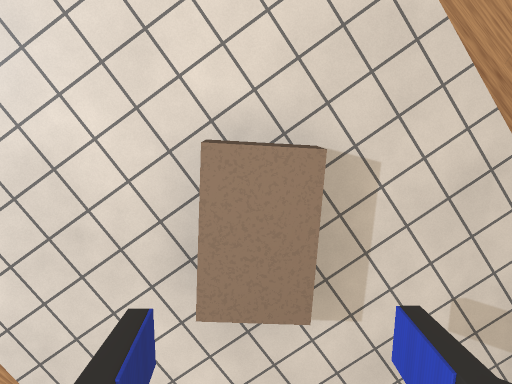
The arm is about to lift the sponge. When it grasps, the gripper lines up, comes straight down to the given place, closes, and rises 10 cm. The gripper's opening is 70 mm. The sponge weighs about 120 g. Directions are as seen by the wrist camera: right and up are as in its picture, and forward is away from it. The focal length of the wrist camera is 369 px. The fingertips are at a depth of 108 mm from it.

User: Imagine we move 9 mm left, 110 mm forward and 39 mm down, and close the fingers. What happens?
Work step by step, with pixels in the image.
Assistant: Open fingertips: (191, 330) and (310, 328)
Their height above the table: 6 mm
Way in: clear.
Between the pads: nothing. They close 6 mm to the side of it.
Answer: The fingers miss it, and close on air.
